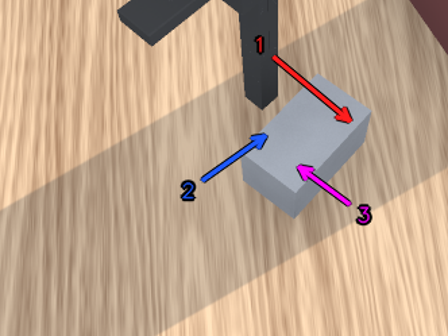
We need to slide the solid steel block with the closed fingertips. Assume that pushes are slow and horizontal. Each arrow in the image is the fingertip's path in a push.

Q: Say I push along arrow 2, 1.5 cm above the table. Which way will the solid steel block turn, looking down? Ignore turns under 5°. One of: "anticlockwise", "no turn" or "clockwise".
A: no turn
